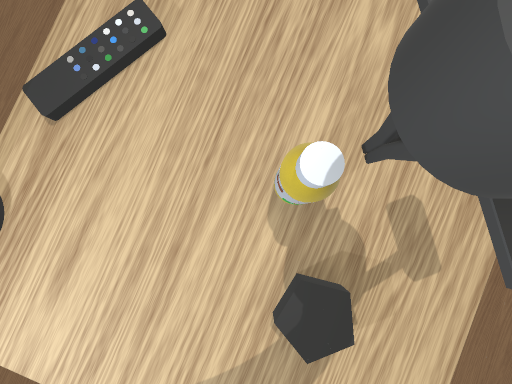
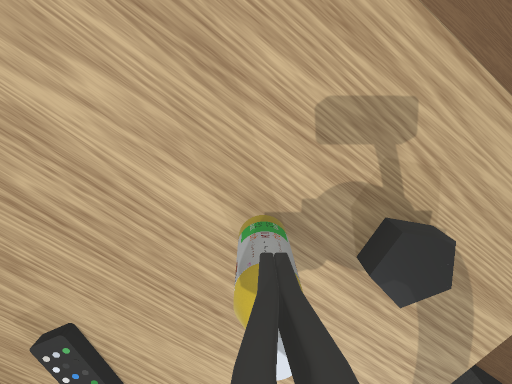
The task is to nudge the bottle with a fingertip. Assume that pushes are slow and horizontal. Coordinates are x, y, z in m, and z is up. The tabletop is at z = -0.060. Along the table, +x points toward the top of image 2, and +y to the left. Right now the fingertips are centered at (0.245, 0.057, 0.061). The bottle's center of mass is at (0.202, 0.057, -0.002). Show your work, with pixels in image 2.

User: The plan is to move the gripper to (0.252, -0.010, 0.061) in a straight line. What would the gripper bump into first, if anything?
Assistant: Path of the gripper's tip: (273, 271) to (410, 257)
Height above the table: 0.121 m to 0.121 m
Nothing is in the way.
Answer: Nothing
